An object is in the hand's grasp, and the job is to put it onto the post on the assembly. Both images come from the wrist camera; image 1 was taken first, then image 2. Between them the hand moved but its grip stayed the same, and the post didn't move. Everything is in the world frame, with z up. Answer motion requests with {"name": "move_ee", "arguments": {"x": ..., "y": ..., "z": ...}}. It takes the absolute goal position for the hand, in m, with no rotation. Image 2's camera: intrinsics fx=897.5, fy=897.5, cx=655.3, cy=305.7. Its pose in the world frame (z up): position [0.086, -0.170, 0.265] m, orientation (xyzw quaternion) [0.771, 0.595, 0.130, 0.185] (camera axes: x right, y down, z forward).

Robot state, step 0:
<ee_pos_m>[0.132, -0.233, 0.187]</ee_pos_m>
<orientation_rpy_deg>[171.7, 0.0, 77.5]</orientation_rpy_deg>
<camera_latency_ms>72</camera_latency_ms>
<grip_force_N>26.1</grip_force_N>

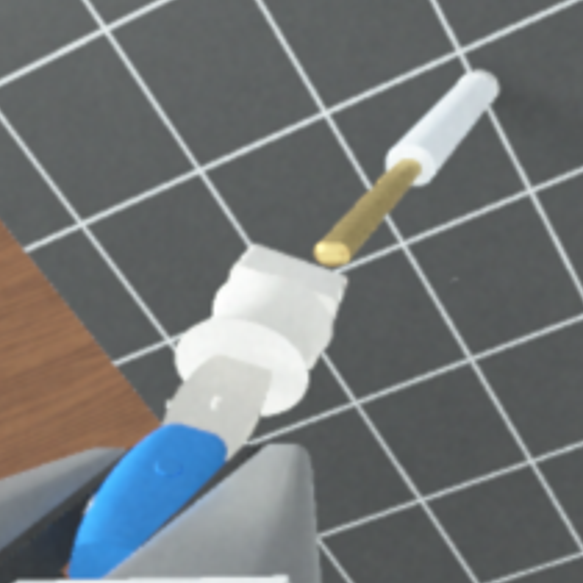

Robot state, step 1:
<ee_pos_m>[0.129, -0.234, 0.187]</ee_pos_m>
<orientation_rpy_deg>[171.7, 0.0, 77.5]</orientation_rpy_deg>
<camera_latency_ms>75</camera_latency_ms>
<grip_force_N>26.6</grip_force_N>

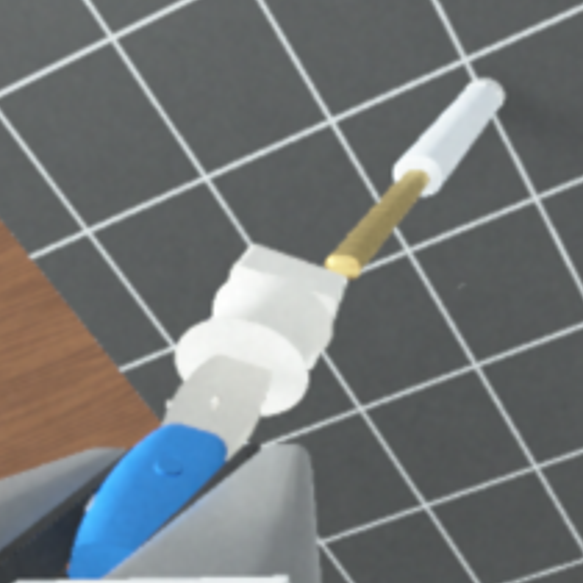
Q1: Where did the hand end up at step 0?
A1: [0.132, -0.233, 0.187]

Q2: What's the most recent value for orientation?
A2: [171.7, 0.0, 77.5]

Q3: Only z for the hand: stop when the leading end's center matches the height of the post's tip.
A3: {"name": "move_ee", "arguments": {"x": 0.129, "y": -0.234, "z": 0.168}}

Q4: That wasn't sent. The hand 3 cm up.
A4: {"name": "move_ee", "arguments": {"x": 0.129, "y": -0.234, "z": 0.217}}
